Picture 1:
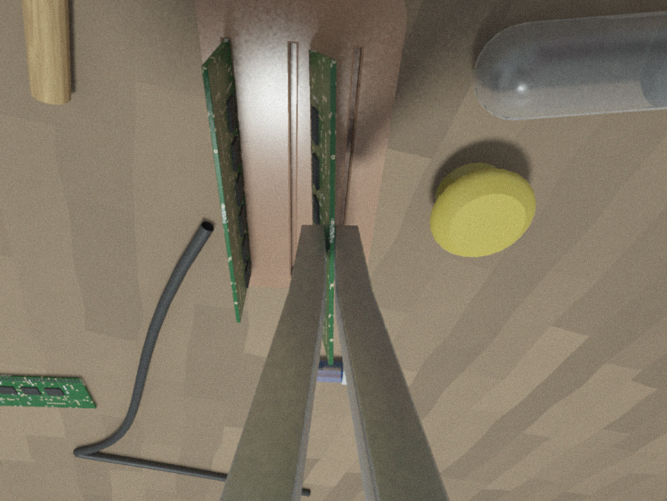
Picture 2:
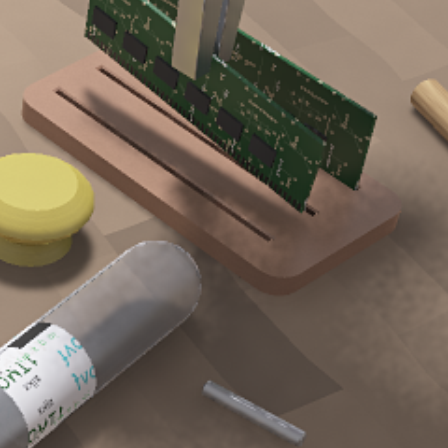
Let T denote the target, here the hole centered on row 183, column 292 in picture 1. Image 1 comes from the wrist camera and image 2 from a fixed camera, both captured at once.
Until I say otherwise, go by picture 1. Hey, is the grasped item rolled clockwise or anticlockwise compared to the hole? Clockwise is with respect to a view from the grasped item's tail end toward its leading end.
anticlockwise

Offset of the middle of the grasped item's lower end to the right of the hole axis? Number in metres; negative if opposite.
0.0082

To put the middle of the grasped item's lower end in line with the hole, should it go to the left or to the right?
left

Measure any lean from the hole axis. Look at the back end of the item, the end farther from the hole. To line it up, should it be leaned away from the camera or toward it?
Away

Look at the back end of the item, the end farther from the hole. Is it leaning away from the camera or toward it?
Toward it

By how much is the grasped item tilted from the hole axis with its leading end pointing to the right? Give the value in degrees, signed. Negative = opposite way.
-9.2

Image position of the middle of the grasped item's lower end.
(313, 199)

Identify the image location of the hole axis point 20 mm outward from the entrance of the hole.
(289, 213)

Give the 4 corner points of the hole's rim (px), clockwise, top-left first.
(289, 50), (296, 51), (295, 273), (290, 273)

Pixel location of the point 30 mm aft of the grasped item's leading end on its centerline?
(329, 237)

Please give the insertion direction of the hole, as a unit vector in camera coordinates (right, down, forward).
[-0.02, -0.64, 0.77]

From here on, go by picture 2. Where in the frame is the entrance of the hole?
(203, 137)

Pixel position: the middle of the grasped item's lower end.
(191, 121)

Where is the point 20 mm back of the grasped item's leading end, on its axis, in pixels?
(200, 81)

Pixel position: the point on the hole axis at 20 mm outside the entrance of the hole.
(212, 87)

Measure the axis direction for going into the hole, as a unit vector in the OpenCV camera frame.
[-0.01, 0.67, 0.74]

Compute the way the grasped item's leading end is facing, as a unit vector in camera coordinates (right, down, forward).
[0.01, 0.47, 0.88]

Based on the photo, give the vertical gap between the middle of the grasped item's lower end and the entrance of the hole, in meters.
0.0106 m

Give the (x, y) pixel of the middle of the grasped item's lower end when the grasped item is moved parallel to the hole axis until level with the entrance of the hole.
(186, 147)

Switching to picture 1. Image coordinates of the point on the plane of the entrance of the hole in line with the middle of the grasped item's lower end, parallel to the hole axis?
(314, 184)

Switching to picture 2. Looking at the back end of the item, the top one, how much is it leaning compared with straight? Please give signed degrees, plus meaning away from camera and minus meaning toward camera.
-13.7°

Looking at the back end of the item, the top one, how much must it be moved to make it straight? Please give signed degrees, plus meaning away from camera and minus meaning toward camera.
+13.7°
